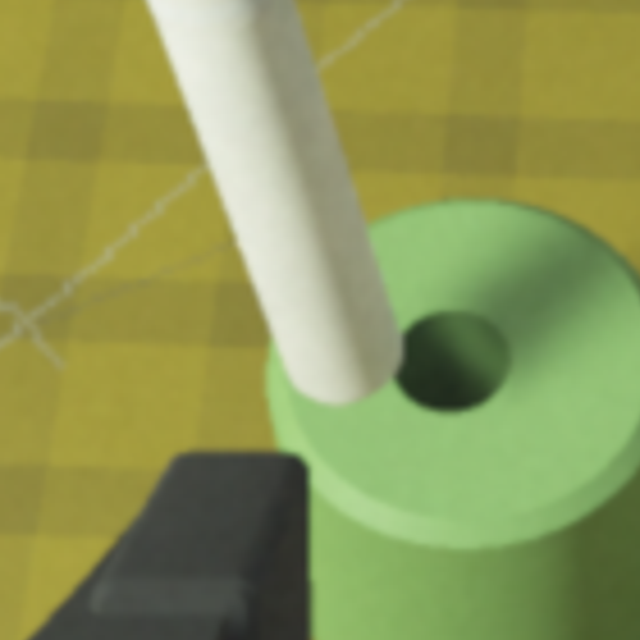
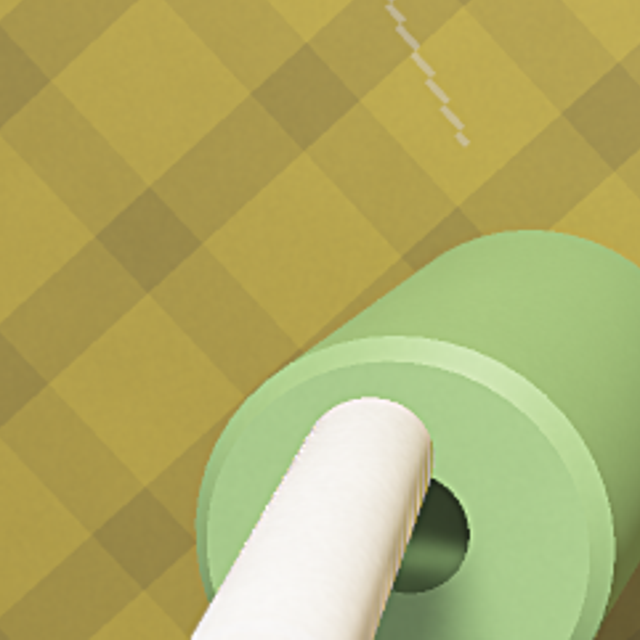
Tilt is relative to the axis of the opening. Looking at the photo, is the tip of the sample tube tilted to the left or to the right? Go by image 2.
To the left.
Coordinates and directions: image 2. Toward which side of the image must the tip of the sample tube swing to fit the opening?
Right
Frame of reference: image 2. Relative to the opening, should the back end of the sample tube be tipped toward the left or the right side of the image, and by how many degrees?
Toward the left side, 12 degrees
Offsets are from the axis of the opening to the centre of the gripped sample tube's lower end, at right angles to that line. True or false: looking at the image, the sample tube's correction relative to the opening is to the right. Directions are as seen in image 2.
False
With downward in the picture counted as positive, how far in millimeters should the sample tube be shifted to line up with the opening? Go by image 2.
+10.4 mm
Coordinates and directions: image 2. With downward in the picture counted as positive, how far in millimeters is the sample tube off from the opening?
-10.4 mm
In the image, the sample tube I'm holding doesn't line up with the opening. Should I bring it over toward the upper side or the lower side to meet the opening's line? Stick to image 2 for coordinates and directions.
lower
